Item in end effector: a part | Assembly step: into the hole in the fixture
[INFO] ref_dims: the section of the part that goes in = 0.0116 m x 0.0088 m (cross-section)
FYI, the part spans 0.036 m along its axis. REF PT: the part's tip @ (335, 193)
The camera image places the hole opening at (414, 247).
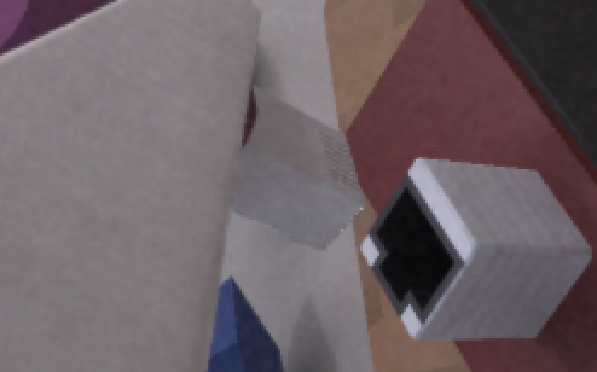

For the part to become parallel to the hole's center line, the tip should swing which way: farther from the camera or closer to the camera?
Farther
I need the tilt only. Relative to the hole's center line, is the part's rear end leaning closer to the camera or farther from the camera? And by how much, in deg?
Farther, 4.6°
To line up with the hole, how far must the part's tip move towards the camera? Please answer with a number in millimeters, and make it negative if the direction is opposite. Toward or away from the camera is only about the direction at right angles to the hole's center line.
-6.8
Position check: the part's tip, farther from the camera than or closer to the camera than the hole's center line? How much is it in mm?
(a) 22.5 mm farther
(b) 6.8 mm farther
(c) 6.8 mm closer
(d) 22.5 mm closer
c
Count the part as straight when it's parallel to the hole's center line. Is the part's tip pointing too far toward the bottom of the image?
Yes
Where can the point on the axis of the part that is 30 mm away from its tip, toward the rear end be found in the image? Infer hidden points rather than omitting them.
(67, 52)
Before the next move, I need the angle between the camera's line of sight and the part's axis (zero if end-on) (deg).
61.3°
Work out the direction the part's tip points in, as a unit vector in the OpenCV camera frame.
[0.65, 0.45, 0.61]
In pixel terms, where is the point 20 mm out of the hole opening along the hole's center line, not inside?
(258, 239)
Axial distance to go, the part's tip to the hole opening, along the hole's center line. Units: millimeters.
16.0 mm
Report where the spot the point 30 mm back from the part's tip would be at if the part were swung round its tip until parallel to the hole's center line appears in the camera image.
(45, 169)
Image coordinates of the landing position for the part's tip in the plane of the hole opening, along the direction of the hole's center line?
(458, 203)
